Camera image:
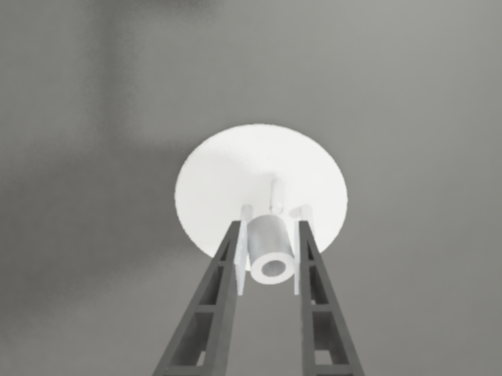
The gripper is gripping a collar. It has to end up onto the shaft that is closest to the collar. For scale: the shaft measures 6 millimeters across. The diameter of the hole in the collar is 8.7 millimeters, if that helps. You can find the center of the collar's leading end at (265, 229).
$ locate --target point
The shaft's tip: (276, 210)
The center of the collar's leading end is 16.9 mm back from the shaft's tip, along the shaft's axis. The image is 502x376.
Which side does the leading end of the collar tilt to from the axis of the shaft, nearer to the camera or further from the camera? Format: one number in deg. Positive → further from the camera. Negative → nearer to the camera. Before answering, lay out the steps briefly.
If it were straight, the collar would be seen about 36° from end-on
It's seen about 43° from end-on
Its back end leans 43 - 36 = 7° further from the camera, so its leading end points nearer to the camera
Answer: -7

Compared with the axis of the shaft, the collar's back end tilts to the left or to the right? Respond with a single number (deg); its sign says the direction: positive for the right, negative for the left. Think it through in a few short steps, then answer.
Leading end at (265, 229)
10 mm back along its center line: (269, 248)
If it were straight, that would be at (264, 246)
The difference has a component of 5.0 px to the right
At about 2.81 px/mm, that's 5.0 / 2.81 = 1.8 mm
Its back end leans asin(1.8 / 10) = 10° that way, so its leading end points to the left
Answer: +10

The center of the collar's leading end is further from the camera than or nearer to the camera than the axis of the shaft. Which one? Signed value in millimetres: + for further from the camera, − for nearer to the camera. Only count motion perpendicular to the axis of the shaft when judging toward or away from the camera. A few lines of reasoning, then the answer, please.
Leading end at (265, 229), shaft at (276, 210)
Gap along the axis ≈ 16.9 mm
Pushed straight on, it lands at (267, 205)
Its miss has a component of 3.7 px nearer to the camera
Scale that way ≈ 2.05 px/mm
Offset = 3.7 / 2.05 = 1.8 mm
Answer: -1.8

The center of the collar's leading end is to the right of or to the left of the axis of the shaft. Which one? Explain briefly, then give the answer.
Leading end at (265, 229), shaft at (276, 210)
Gap along the axis ≈ 16.9 mm
Pushed straight on, it lands at (267, 205)
Its miss has a component of 9.6 px to the left
Scale that way ≈ 2.43 px/mm
Offset = 9.6 / 2.43 = 4.0 mm
Answer: Left
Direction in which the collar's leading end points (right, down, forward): [-0.19, -0.64, 0.74]
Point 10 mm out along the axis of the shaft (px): (276, 223)
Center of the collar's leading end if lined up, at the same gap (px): (275, 234)
